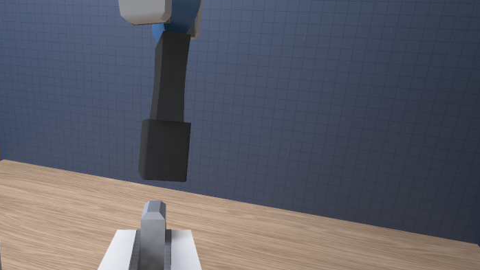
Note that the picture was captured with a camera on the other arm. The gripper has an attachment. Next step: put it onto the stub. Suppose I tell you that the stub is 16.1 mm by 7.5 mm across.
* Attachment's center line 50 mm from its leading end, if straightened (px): (159,25)
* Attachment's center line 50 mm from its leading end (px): (172,29)
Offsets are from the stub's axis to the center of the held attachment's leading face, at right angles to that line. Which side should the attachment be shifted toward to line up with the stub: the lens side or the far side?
the lens side
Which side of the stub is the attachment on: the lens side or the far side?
the far side
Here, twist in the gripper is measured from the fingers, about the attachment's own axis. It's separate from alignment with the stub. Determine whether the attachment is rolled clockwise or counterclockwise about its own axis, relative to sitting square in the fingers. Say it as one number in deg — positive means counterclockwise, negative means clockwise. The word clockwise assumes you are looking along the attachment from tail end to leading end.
+24.9
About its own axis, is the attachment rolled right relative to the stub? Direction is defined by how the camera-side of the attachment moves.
Yes
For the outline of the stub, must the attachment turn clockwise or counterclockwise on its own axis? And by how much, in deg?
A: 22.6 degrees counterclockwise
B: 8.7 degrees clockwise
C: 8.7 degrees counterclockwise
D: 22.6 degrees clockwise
B
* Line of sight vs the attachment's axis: 83.0 degrees
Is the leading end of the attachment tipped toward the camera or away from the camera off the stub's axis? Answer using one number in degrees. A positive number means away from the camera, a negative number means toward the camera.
-5.2
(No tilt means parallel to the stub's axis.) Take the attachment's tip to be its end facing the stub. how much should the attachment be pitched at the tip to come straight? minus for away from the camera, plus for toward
-5.2°
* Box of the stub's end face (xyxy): [146, 200, 160, 211]
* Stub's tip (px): (154,205)
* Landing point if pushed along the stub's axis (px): (160,201)
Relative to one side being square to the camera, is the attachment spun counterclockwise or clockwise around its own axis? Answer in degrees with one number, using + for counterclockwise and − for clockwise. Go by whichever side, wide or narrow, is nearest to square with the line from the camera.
+7.2
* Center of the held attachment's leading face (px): (160,176)
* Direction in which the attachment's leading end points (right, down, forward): [-0.08, 1.00, -0.01]
